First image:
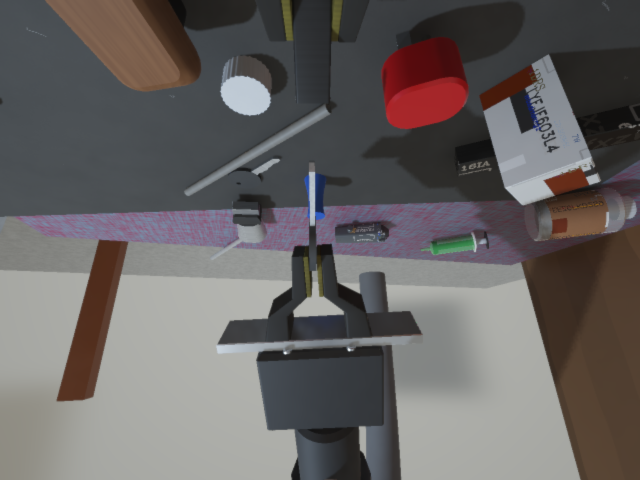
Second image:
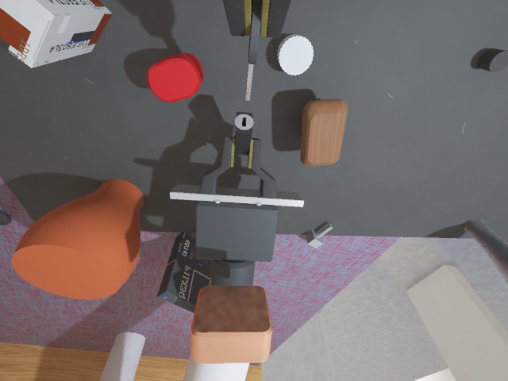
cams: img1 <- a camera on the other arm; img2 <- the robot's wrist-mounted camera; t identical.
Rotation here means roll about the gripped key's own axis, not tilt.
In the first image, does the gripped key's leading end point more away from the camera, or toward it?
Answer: toward

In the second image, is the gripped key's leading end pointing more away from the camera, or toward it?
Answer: away
